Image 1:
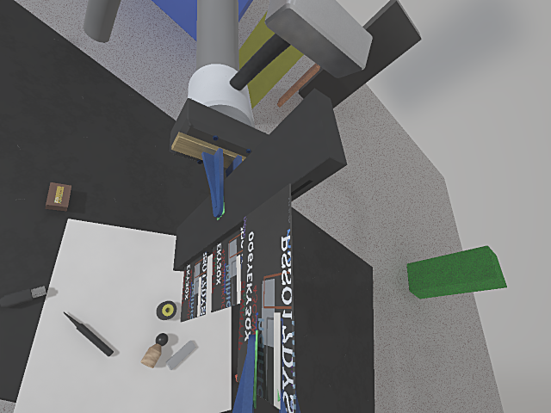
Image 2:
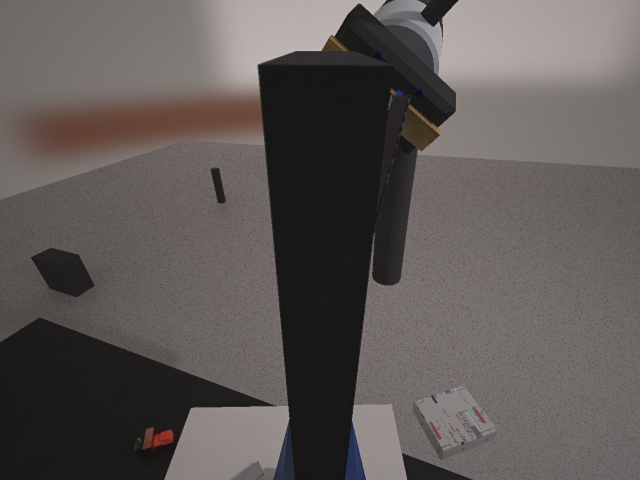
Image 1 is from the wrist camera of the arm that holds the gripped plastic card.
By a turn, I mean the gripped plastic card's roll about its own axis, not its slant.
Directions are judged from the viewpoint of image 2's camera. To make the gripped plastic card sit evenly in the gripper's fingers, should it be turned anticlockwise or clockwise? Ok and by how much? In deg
26° clockwise

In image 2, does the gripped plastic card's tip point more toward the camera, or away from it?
Toward
